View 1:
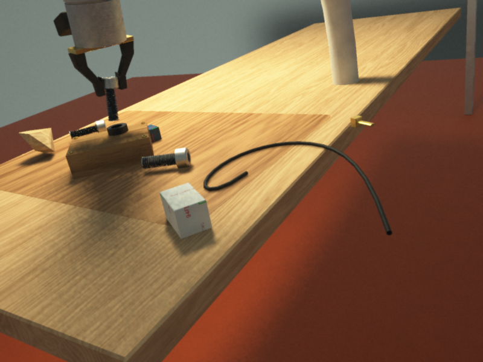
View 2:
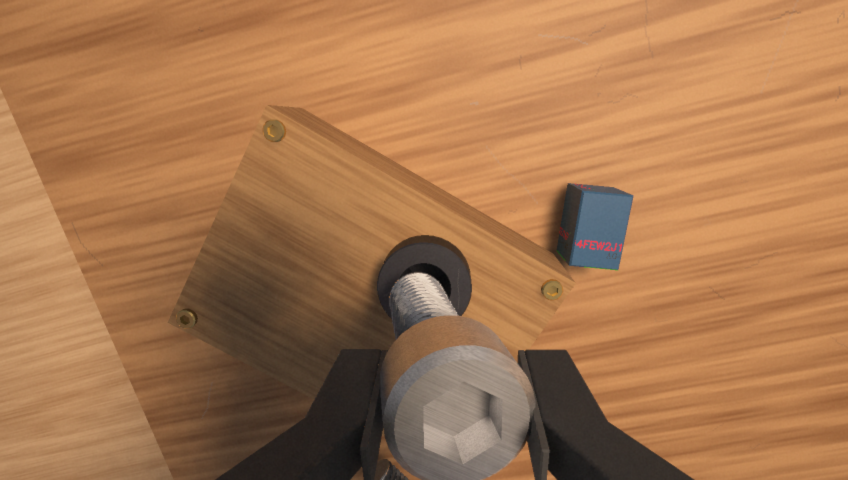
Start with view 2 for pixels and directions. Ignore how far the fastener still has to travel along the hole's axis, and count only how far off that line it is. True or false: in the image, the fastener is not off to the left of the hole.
False
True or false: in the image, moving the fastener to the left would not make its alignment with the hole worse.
False
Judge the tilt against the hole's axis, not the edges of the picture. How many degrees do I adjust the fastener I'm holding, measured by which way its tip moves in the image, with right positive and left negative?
10°
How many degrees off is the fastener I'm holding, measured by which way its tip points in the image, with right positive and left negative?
-10°
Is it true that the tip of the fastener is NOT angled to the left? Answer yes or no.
no
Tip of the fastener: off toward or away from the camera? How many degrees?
Away, 4°
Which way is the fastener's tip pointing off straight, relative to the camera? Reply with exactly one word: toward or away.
away
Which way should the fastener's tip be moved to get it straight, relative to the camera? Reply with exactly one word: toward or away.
toward
